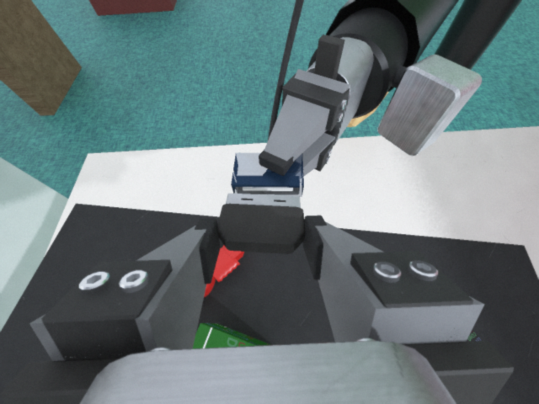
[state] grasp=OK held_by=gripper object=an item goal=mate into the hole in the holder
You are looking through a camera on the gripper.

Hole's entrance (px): [267, 190]
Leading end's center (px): [263, 199]
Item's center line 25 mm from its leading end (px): [259, 244]
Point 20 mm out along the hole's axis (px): [265, 224]
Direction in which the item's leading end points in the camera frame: [0.05, -0.74, 0.67]
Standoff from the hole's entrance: 0.011 m
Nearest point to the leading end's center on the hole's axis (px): [266, 209]
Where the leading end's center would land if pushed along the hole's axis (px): [264, 180]

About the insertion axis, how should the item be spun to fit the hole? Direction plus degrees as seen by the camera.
CCW 3°

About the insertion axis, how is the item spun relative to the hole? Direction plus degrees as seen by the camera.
CW 3°

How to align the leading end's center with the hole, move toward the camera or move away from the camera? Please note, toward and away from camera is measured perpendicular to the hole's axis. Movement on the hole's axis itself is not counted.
Away

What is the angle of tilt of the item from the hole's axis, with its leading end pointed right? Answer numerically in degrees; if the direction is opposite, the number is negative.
+1

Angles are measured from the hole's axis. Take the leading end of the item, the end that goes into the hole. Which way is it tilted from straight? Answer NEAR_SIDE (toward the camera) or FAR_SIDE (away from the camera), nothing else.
FAR_SIDE

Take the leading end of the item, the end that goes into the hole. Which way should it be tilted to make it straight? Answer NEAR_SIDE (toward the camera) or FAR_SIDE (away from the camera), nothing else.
NEAR_SIDE

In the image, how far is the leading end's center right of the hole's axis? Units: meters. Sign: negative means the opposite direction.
-0.002

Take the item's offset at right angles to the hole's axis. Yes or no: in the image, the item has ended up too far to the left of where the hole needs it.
Yes
